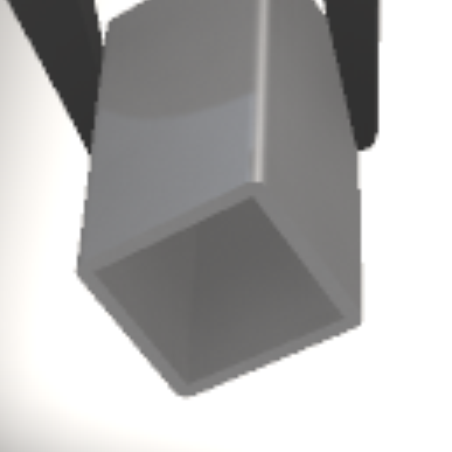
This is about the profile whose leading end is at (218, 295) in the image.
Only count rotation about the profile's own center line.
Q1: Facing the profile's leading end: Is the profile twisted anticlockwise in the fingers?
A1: Yes
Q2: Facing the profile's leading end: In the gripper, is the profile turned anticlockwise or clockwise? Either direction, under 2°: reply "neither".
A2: Anticlockwise
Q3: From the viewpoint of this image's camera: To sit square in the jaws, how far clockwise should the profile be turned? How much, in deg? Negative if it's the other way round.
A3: +15
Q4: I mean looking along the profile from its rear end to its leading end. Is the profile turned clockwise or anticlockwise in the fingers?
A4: Clockwise
